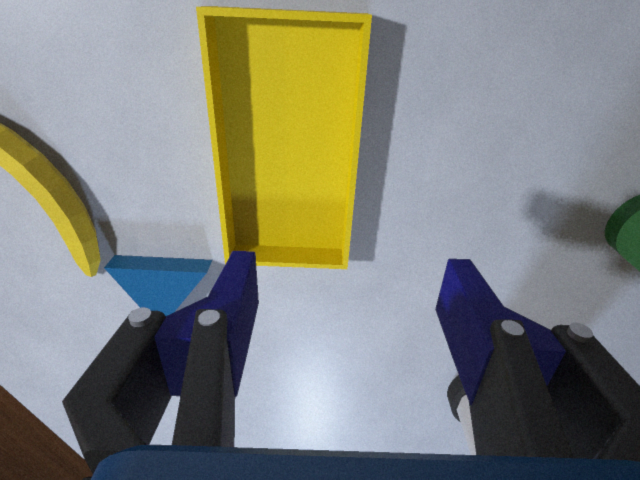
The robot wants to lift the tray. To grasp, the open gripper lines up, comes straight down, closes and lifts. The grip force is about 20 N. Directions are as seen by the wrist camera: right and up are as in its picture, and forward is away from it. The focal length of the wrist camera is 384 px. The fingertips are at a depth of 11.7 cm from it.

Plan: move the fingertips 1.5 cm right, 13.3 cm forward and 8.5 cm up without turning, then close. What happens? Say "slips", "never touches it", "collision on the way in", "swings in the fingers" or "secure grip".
secure grip

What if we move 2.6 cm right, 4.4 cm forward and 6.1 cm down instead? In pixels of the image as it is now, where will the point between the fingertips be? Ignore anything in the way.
(403, 416)

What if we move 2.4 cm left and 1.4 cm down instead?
(272, 329)
